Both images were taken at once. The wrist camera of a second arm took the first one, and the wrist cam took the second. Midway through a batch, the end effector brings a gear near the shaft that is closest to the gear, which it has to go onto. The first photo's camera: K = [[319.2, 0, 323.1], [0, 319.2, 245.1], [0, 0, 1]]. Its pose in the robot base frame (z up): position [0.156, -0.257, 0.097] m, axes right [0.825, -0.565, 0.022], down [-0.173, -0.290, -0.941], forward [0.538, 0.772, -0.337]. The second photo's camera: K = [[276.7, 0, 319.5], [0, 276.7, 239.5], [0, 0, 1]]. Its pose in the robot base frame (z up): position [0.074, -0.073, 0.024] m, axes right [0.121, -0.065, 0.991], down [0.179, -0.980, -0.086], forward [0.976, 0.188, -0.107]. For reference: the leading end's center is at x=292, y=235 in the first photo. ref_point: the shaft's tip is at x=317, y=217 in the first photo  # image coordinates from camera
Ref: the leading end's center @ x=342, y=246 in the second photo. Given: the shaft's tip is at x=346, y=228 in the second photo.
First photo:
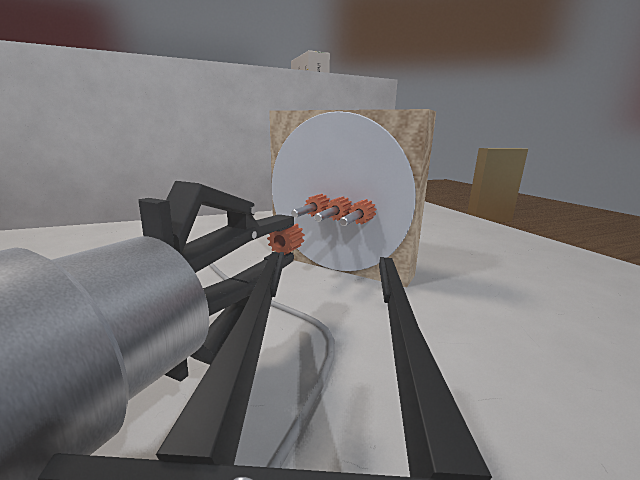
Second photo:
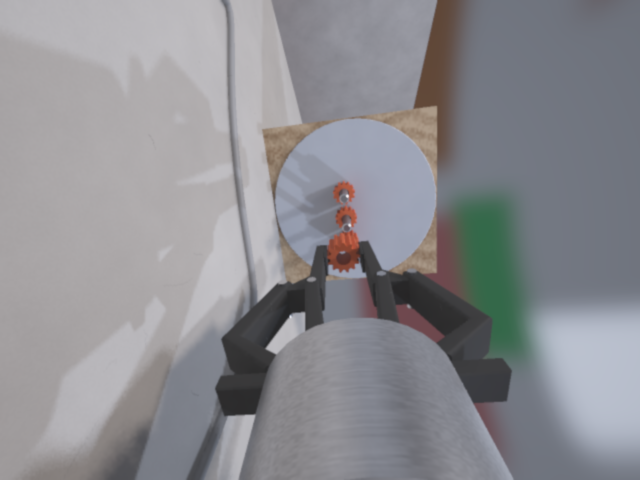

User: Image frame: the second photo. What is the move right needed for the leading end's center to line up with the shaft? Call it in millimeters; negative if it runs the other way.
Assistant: 3.8
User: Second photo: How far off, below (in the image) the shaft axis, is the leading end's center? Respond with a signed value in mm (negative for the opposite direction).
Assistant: 3.1
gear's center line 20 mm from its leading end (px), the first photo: x=279, y=241
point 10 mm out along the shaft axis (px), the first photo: x=312, y=220
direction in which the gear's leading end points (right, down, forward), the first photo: [0.41, -0.27, 0.87]
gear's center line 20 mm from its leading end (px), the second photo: x=343, y=258
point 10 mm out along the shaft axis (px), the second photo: x=346, y=230
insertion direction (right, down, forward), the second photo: [0.08, -0.28, 0.96]
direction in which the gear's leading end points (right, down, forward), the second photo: [0.03, -0.35, 0.93]
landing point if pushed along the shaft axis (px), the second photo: x=342, y=231
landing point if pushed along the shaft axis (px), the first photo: x=320, y=222
